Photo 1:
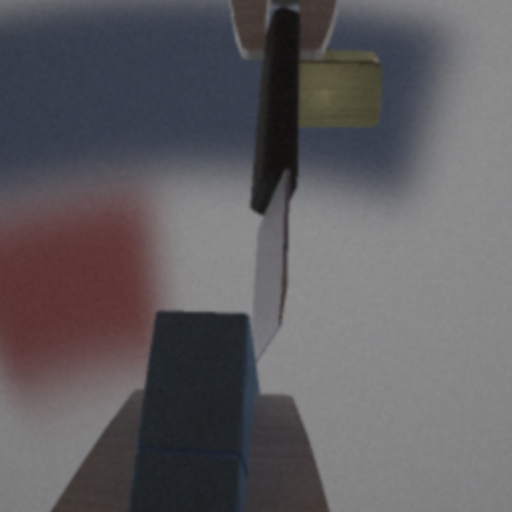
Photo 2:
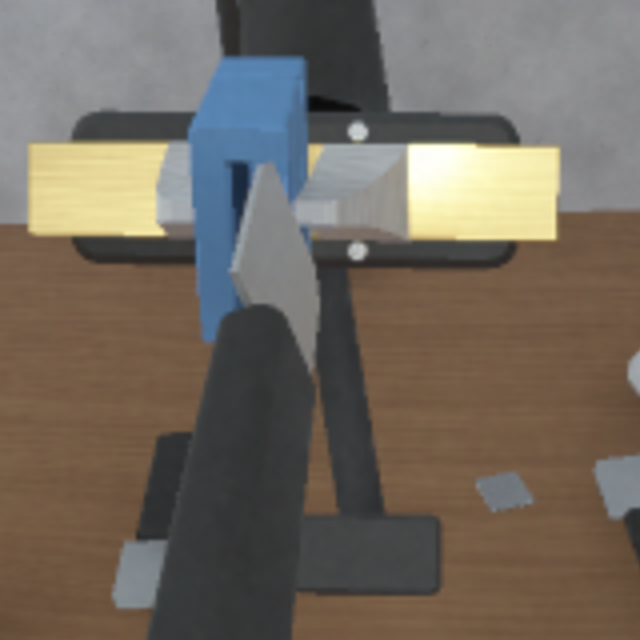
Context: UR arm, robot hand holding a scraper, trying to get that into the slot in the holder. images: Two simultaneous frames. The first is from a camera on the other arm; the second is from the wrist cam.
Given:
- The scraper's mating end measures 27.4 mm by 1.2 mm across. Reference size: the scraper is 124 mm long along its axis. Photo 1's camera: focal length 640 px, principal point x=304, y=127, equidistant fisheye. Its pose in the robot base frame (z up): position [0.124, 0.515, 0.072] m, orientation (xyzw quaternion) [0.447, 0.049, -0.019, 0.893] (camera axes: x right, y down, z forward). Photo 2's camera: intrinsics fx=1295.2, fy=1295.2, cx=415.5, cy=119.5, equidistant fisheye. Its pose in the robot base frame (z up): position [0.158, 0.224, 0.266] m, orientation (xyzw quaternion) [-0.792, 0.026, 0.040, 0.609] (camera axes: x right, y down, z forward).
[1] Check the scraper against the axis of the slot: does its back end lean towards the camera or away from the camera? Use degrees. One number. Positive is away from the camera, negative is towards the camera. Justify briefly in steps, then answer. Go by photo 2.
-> Tip at x=292, y=215
50 mm back along its center line: x=264, y=380
If it were straight, that would be at x=261, y=369
The difference has a component of 10.1 px away from the camera
At about 6.17 px/mm, that's 10.1 / 6.17 = 1.6 mm
Its back end leans asin(1.6 / 50) = 2° that way, so its tip points towards the camera
Answer: 2
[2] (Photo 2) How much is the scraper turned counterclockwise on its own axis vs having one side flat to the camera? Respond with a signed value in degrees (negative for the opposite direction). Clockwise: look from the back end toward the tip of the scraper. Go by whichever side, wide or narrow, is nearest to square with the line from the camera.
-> 29
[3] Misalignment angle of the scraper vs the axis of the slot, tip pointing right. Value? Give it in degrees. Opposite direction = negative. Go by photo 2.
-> -1
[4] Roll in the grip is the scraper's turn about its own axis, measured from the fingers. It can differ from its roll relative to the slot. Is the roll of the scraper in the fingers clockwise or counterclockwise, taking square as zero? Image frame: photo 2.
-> counterclockwise
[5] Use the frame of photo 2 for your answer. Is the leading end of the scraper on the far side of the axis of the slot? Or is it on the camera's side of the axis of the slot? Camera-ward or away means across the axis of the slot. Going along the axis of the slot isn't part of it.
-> camera's side
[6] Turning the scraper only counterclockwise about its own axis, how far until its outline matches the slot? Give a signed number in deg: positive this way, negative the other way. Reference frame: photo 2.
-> -18
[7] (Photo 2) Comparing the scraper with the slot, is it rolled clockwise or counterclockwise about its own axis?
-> counterclockwise
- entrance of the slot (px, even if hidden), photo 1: x=214, y=363
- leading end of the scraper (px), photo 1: x=266, y=346
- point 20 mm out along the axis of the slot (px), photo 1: x=221, y=285
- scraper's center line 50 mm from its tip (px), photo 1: x=274, y=181
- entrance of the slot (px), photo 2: x=242, y=240
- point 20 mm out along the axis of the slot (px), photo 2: x=228, y=292
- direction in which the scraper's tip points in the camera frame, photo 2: [-0.01, -0.38, 0.92]
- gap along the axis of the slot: 9.6 mm
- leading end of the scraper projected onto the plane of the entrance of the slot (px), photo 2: x=297, y=192
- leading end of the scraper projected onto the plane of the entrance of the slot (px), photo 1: x=265, y=383
